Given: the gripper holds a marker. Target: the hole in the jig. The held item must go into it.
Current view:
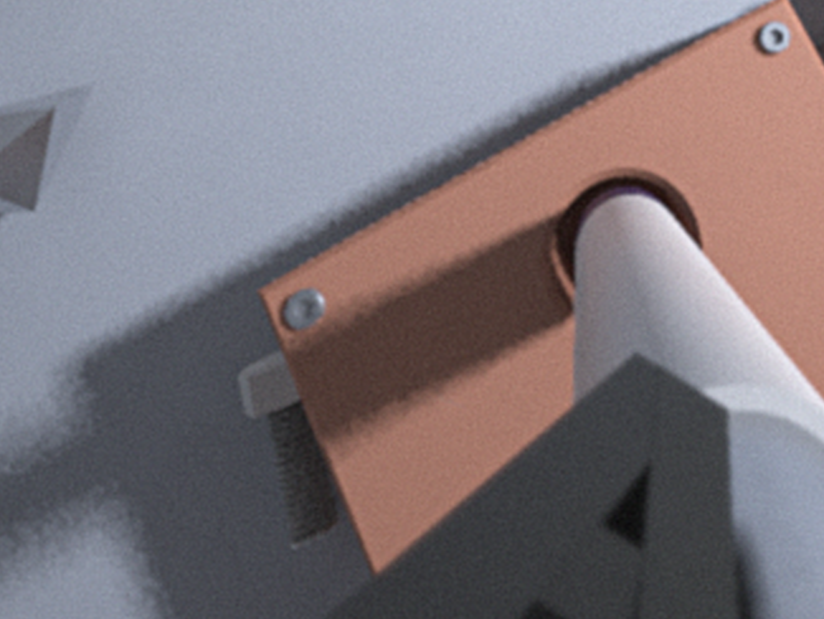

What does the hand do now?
It's lined up and straight, so guide it straight in.
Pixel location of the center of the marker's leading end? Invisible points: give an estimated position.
(624, 237)
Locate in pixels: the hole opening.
(622, 252)
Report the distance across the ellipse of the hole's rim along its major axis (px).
158 px
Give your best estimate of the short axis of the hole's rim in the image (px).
142 px
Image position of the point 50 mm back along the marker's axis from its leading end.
(648, 307)
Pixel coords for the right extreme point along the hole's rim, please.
(693, 251)
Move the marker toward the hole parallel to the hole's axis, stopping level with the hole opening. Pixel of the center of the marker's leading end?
(623, 235)
